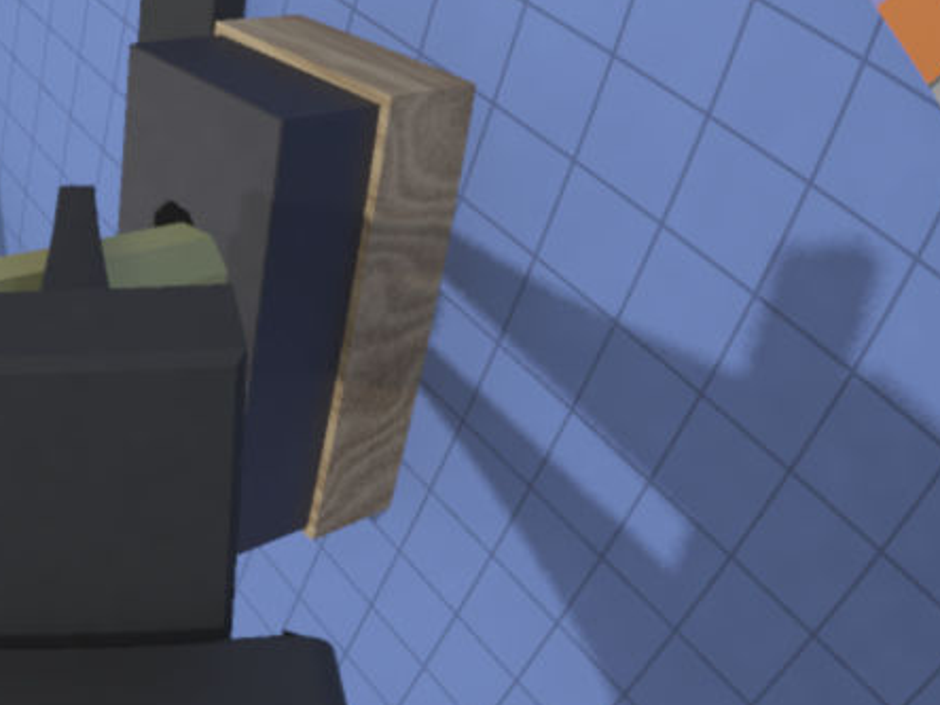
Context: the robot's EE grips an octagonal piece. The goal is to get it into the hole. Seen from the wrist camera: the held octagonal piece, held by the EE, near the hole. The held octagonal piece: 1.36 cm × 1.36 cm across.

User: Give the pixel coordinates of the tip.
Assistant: (189, 271)
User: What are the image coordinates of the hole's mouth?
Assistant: (174, 245)
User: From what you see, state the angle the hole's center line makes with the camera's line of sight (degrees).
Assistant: 58
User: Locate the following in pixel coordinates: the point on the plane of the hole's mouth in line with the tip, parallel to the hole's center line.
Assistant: (263, 254)
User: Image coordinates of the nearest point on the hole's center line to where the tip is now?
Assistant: (105, 259)
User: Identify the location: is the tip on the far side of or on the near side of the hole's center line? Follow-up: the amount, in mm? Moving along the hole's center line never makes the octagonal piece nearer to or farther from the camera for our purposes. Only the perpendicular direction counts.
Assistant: 25 mm to the near side
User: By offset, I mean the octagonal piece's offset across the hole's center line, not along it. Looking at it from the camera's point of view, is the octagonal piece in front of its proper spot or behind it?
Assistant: front
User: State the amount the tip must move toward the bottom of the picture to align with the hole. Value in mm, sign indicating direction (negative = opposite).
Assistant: -5
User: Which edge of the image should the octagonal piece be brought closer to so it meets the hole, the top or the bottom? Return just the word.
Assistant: top
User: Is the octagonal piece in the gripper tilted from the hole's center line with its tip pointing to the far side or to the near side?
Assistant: far side
